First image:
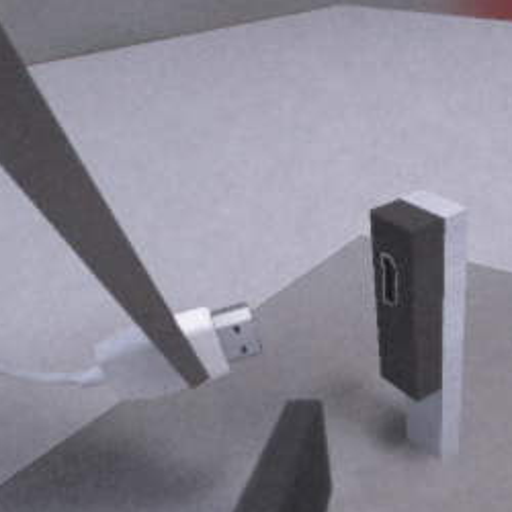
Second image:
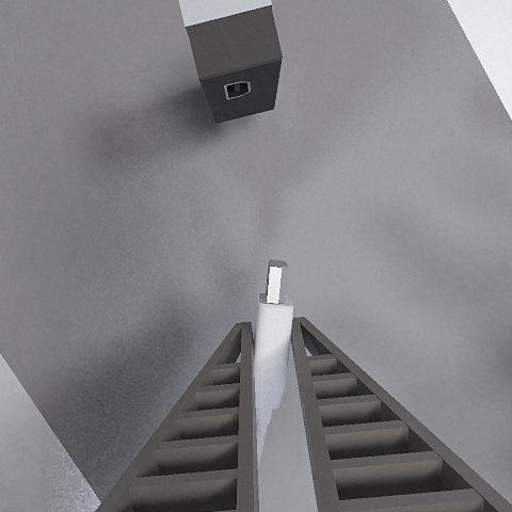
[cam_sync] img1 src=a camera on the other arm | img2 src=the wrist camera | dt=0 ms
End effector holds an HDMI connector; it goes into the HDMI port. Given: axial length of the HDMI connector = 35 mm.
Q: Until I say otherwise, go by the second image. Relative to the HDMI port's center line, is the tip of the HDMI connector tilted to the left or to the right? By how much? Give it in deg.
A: 18.8° right
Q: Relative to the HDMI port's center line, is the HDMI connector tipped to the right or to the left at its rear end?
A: left
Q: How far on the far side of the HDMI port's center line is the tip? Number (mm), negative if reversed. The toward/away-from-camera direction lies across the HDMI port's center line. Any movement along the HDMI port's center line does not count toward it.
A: -3.3
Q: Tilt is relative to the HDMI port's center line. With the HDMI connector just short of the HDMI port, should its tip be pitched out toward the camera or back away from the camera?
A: Back away from the camera
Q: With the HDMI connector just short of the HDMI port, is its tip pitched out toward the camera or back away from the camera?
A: Out toward the camera
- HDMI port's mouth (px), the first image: (390, 281)
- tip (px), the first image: (256, 329)
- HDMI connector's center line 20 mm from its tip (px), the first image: (173, 354)
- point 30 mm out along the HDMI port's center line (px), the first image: (300, 321)
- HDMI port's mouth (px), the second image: (237, 89)
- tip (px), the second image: (278, 263)
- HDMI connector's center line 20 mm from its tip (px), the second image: (270, 342)
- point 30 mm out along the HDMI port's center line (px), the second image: (266, 213)
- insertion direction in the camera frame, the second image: [-0.23, -0.96, -0.13]
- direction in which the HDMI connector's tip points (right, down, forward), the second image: [0.09, -0.98, -0.20]
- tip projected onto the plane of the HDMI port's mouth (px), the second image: (237, 86)
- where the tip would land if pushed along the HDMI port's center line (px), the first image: (389, 270)
